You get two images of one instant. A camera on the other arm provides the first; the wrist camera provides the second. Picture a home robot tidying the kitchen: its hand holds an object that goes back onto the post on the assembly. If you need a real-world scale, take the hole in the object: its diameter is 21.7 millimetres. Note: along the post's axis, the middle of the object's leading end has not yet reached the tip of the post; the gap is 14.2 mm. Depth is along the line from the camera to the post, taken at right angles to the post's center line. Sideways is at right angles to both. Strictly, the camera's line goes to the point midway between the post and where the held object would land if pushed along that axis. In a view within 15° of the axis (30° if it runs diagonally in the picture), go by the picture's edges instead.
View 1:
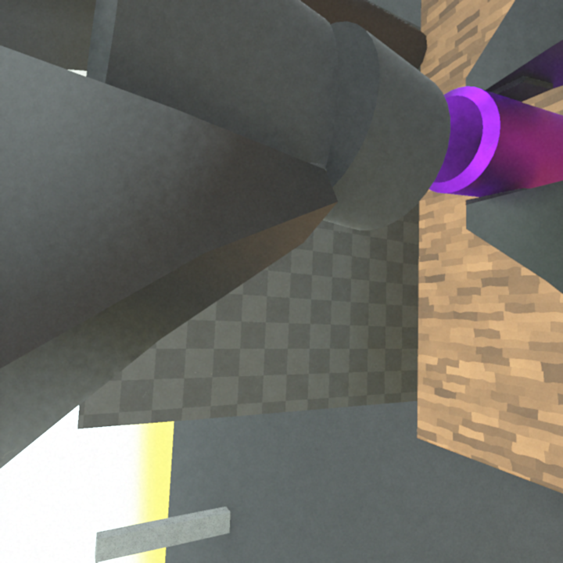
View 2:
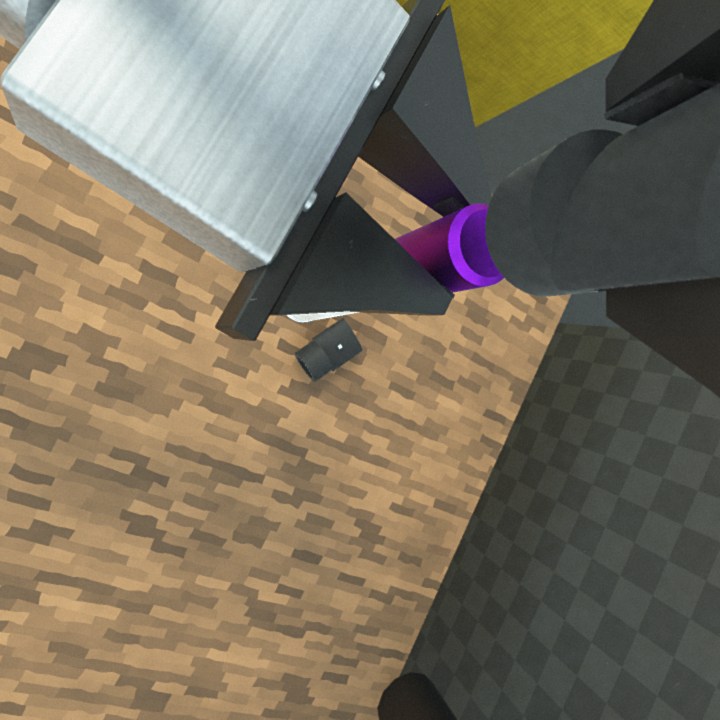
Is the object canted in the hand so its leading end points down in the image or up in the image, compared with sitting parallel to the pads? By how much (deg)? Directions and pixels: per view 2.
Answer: Up, 3°

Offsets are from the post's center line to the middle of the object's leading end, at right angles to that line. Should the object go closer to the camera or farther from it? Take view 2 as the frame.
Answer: Closer

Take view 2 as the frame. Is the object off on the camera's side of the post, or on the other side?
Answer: the other side

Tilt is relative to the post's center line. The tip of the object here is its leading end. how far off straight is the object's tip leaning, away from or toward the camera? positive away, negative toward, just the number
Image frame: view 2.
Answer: +12°

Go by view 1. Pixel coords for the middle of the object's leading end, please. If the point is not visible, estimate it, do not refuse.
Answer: (377, 154)

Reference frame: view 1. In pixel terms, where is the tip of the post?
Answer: (444, 140)

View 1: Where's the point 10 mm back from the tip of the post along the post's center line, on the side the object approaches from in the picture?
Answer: (409, 133)

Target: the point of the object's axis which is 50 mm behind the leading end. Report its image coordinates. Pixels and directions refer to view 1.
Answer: (113, 26)

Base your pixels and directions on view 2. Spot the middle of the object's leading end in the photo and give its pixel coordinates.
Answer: (546, 229)

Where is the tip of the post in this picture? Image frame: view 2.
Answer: (488, 243)

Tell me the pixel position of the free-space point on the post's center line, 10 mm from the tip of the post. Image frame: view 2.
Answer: (515, 235)

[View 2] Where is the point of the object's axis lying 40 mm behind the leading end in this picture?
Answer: (695, 180)

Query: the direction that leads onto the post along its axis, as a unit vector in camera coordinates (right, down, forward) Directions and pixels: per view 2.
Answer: [-0.40, -0.02, 0.92]

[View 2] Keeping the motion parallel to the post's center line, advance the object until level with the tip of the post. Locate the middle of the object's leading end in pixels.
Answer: (505, 241)

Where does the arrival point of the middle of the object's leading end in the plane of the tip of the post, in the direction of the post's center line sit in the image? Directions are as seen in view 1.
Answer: (427, 162)

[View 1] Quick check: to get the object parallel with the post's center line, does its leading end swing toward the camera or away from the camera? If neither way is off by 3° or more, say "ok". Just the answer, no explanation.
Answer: Toward

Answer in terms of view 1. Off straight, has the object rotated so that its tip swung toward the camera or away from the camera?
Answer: Away from the camera
